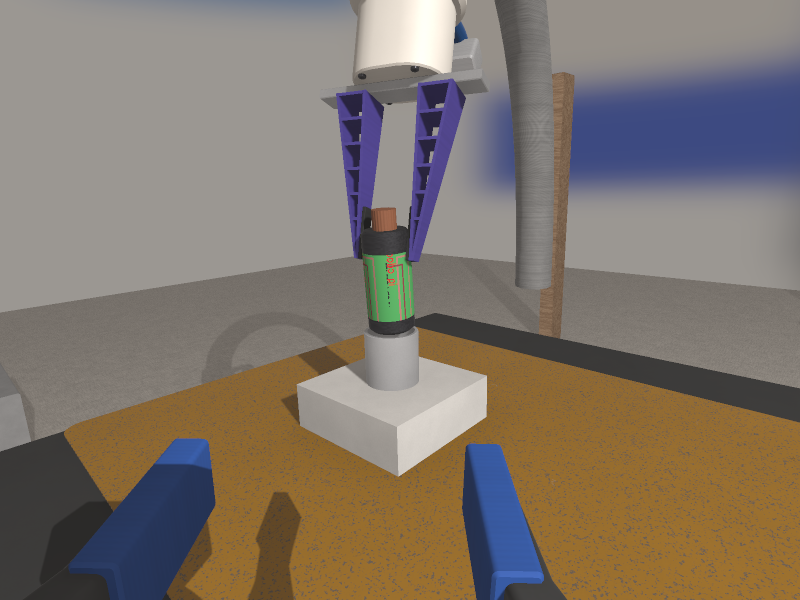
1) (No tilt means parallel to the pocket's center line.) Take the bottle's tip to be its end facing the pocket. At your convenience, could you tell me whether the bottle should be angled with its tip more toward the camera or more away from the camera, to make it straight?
Toward
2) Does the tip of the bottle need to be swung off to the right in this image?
No.
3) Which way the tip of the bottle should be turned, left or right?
It should be turned to the left.
